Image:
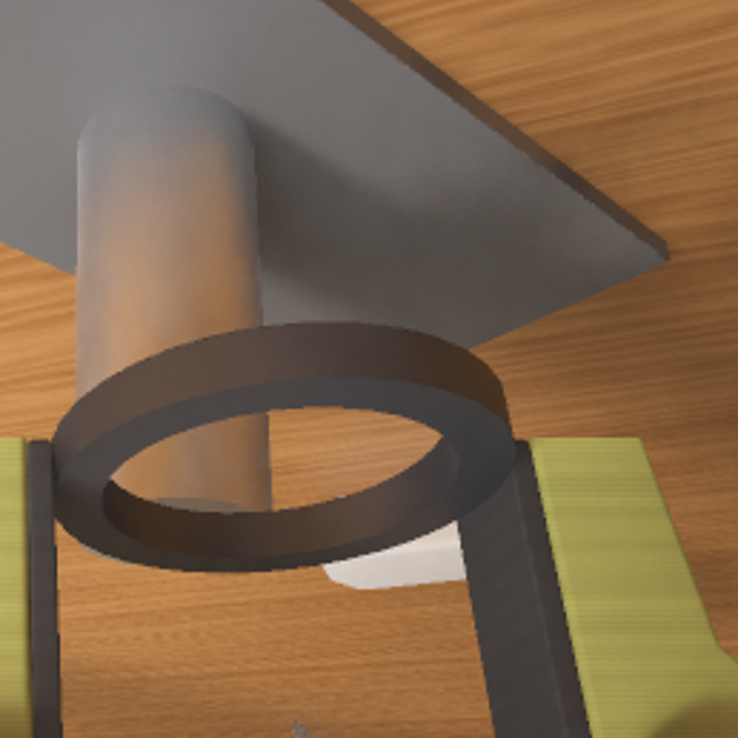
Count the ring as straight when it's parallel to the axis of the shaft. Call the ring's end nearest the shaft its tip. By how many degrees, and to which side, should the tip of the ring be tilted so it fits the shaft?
3° to the right
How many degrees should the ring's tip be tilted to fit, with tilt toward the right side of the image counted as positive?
3°
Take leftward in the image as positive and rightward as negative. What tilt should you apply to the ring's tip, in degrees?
-3°
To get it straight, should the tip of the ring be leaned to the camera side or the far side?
Lean it 2° to the camera side.
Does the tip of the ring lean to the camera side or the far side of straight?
It leans to the far side, by 2°.
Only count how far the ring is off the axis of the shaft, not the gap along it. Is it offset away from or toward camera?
Toward
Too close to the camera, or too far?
Too close.
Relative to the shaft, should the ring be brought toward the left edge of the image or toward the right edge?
It should be brought toward the left edge.
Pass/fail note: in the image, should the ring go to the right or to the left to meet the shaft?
To the left
